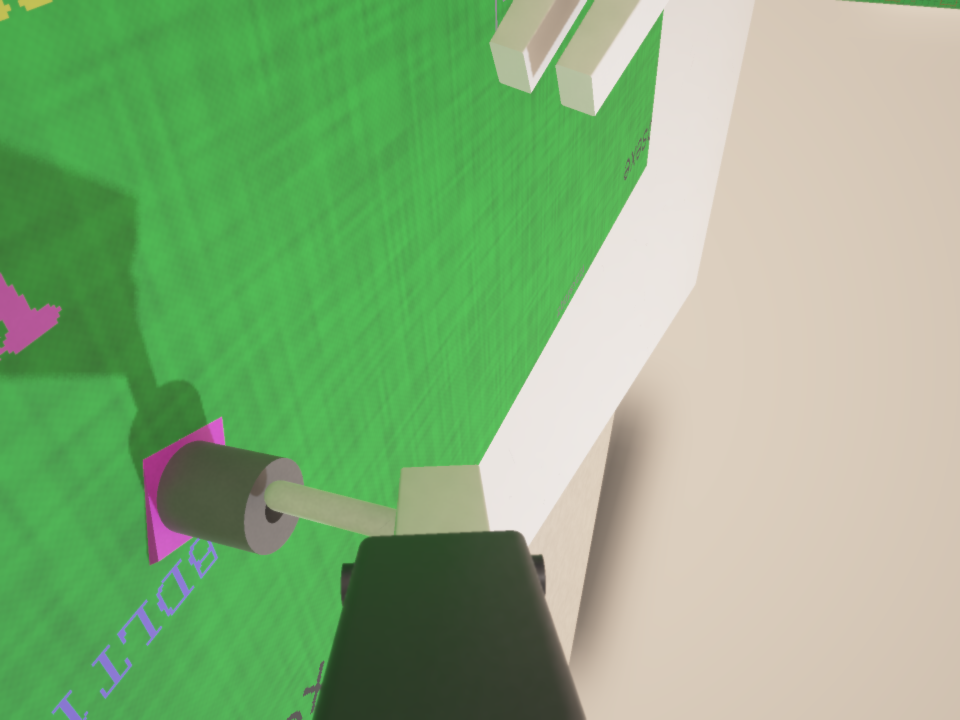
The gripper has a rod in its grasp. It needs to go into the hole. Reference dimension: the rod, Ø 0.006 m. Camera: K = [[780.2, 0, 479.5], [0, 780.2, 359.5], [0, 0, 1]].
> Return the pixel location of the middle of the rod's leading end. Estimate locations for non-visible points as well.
x=267, y=492
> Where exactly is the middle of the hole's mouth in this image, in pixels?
x=275, y=506
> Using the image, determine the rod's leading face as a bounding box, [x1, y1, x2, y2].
[263, 485, 271, 499]
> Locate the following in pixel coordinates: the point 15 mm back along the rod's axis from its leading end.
x=334, y=510
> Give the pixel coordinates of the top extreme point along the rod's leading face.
x=269, y=485
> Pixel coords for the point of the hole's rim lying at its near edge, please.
x=266, y=504
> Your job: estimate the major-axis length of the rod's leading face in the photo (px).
14
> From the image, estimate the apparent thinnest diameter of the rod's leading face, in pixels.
7
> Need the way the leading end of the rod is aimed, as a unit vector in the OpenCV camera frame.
[-0.93, -0.17, 0.31]
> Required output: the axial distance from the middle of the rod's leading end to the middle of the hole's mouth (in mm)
1.4
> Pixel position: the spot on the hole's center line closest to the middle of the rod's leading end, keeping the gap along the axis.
x=281, y=507
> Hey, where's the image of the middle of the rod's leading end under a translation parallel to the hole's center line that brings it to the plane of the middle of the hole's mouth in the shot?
x=261, y=491
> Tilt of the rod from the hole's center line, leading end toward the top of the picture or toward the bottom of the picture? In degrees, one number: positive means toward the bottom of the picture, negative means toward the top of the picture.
-2
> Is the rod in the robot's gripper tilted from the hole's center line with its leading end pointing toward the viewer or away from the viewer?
toward
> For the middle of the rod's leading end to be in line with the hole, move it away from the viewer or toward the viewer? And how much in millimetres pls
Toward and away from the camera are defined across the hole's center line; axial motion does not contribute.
6.3 mm away
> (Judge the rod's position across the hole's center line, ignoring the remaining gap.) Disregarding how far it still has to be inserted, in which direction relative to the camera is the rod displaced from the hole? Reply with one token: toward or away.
toward
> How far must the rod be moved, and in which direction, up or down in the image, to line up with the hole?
2.2 mm down
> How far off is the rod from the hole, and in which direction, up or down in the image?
2.2 mm up
